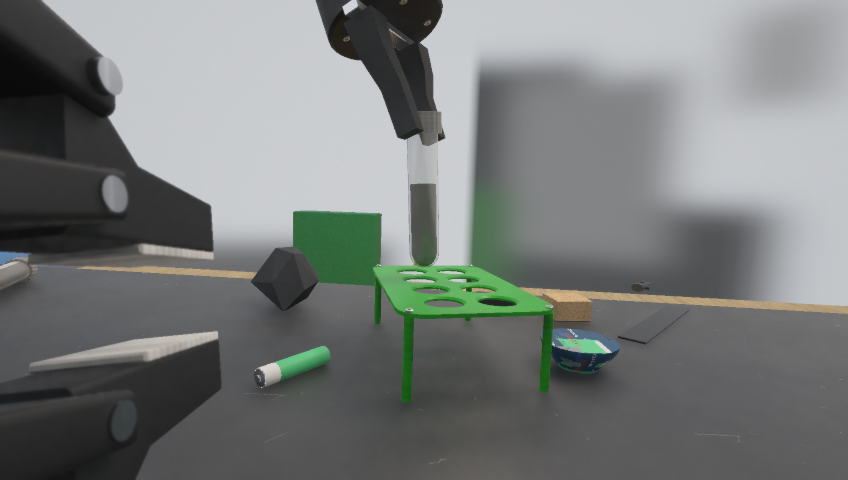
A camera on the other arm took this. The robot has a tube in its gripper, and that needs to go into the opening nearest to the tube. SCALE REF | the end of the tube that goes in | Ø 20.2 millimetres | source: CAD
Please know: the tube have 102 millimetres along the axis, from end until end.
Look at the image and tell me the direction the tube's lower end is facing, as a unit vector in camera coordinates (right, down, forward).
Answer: [0.02, 0.98, 0.20]

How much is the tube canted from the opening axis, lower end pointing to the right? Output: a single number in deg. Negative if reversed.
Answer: 3

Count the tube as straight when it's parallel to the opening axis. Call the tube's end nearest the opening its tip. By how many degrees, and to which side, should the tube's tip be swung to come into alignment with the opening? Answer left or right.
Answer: 3 degrees, left

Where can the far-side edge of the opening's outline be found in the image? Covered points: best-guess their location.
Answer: (420, 276)

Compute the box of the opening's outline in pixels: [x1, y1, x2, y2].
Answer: [404, 276, 436, 282]

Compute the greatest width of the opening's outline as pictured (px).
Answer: 32

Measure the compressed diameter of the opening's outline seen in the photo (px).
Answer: 6

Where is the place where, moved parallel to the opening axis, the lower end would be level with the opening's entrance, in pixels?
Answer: (424, 278)

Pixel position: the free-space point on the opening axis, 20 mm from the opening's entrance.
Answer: (421, 250)

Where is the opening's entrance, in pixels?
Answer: (420, 279)

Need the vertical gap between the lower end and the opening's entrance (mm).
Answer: 8

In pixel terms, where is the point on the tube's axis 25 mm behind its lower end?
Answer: (423, 230)

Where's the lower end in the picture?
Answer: (424, 266)

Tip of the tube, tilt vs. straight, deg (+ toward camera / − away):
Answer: -6°

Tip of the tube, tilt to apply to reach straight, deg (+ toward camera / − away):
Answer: 6°

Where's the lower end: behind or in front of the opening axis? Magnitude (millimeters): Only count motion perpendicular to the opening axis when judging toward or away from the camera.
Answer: Can't tell exactly from this view: probably between 8 mm in front and 7 mm behind. A closer look or another angle would help.

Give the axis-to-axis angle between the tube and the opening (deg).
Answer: 6
